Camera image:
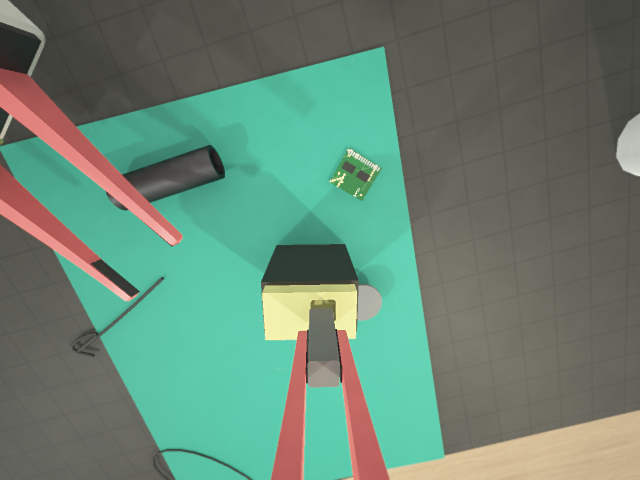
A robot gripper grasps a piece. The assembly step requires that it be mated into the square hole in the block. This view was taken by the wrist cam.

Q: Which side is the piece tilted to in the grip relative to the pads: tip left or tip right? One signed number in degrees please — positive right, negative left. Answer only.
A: 0
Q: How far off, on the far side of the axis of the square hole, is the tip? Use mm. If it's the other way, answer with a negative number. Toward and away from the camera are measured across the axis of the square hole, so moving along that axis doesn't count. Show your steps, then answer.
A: Tip at [321, 318], square hole at [323, 311]
Gap along the axis ≈ 3.4 mm
Pushed straight in, it lands at [321, 315]
Its miss has a component of 4.5 px away from the camera
Scale that way ≈ 1.45 px/mm
Offset = 4.5 / 1.45 = 3.1 mm
Answer: 3.1
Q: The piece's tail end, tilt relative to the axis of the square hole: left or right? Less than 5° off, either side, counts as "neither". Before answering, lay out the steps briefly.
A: Tip at [321, 318]
30 mm back along its center line: [322, 351]
If it were straight, that would be at [322, 351]
The difference has a component of 0.0 px left
At about 2.0 px/mm, that's 0.0 / 2.0 = 0.0 mm
Its tail end leans asin(0.0 / 30) = 0° that way
Answer: neither
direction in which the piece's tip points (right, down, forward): [-0.02, -0.28, 0.96]
